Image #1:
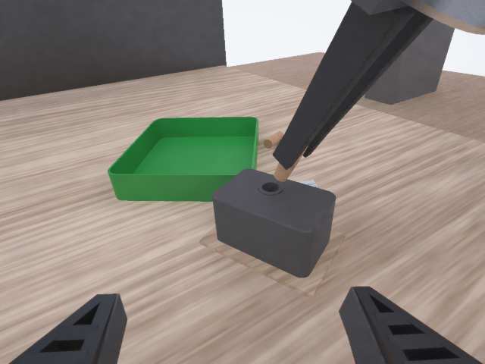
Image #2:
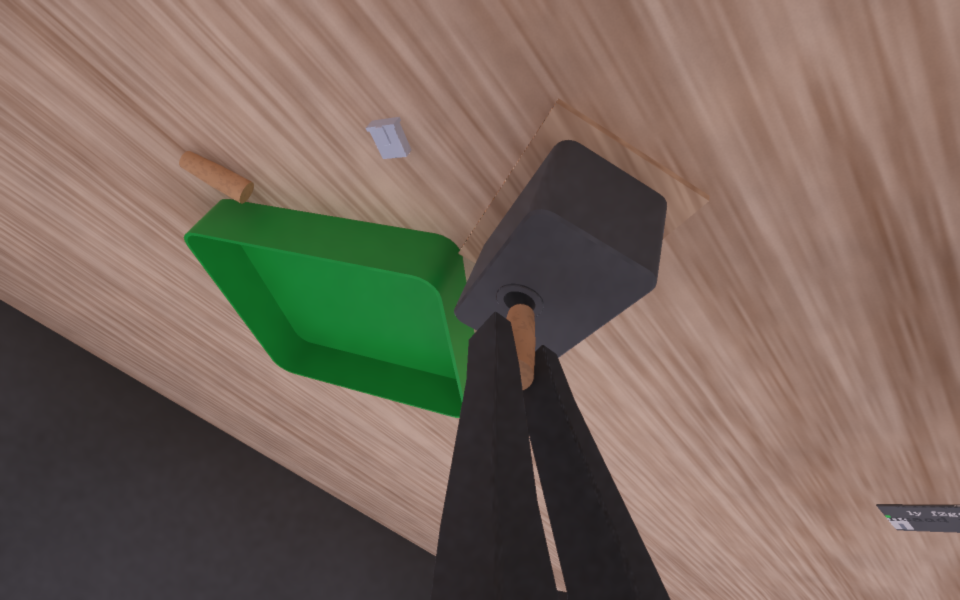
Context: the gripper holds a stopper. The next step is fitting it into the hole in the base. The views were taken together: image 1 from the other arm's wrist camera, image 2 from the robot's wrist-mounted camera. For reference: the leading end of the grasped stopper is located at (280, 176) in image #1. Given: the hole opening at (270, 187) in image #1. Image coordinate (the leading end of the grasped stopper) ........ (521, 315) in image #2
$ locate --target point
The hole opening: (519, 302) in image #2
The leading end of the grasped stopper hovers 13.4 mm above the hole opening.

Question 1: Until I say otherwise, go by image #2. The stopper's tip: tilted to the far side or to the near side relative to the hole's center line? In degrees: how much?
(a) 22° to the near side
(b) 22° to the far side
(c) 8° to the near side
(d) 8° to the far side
b
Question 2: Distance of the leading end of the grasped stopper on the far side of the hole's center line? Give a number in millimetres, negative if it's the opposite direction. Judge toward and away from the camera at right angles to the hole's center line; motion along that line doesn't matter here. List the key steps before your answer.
Image #2: tip at (521, 315), hole at (519, 302)
Image #1: tip at (280, 176), hole at (270, 187)
Let g be the gap along the axis, d the offset away from image #2's camera, and s the offset to the right in image #2
s ≈ 2.7 mm
In image #2 it looks 5.1 mm out along the axis: 0.79 g + 0.62 d = 5.1
In image #1 it looks 8.0 mm across the axis (right is positive): -0.97 d - 0.22 s = 8.0
Solving: g = 13.4 mm, d = -8.9 mm
Answer: -8.9
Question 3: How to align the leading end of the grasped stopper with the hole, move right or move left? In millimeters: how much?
2.7 mm left
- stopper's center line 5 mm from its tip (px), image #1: (282, 172)
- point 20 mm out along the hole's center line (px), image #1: (270, 167)
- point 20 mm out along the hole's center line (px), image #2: (507, 336)
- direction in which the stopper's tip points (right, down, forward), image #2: [0.15, -0.49, 0.86]
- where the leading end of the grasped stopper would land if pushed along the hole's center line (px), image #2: (529, 293)
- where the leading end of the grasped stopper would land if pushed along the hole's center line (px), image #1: (279, 190)
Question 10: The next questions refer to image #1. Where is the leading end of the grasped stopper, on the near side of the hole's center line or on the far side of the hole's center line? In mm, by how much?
4.5 mm to the near side
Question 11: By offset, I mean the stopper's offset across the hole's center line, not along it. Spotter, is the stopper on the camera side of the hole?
Yes
